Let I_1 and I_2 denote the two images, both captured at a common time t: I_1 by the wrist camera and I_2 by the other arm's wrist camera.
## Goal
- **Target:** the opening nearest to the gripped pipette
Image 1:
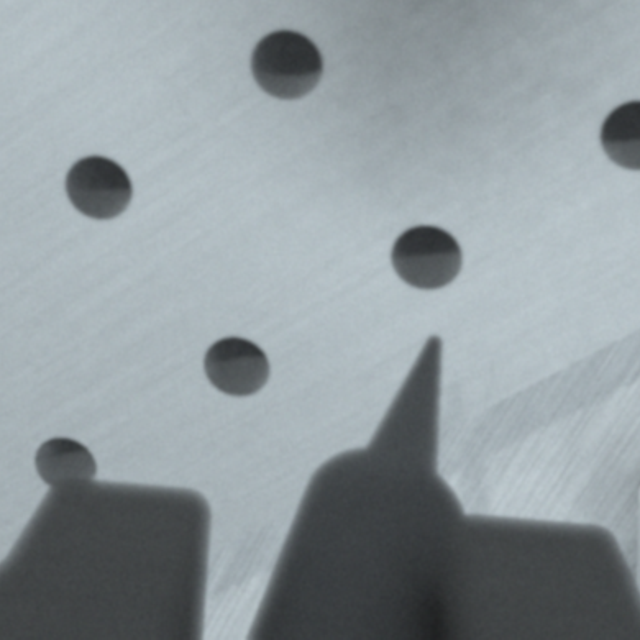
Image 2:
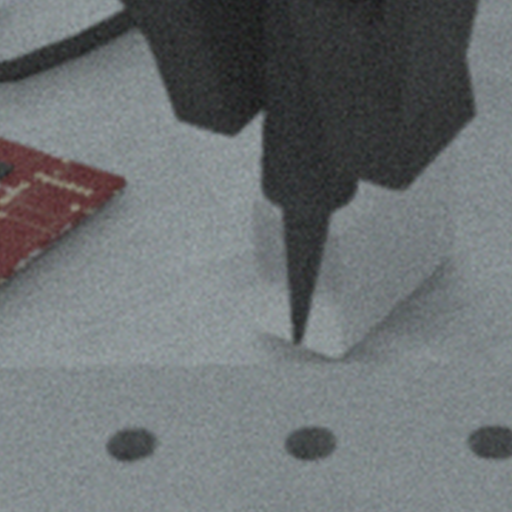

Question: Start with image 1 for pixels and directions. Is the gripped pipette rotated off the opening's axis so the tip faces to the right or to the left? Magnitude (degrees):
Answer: right, 7°

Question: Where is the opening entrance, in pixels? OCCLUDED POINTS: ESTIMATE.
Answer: (426, 257)

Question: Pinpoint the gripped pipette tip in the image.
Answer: (434, 342)

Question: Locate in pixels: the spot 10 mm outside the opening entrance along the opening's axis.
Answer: (422, 316)

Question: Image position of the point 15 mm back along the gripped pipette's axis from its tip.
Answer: (399, 466)

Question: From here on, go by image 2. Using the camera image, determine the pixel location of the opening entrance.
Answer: (311, 443)

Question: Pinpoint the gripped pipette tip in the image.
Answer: (297, 341)

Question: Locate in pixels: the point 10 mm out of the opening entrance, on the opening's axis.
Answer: (308, 374)

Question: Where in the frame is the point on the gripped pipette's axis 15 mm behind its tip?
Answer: (305, 227)

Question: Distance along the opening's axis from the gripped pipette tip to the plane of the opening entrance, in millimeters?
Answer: 14.2 mm

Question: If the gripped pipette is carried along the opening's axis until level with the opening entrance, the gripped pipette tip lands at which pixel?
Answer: (301, 441)

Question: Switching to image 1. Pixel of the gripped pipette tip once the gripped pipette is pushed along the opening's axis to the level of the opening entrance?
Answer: (439, 254)

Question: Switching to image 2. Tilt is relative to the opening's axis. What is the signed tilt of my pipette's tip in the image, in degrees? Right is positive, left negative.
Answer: -5°
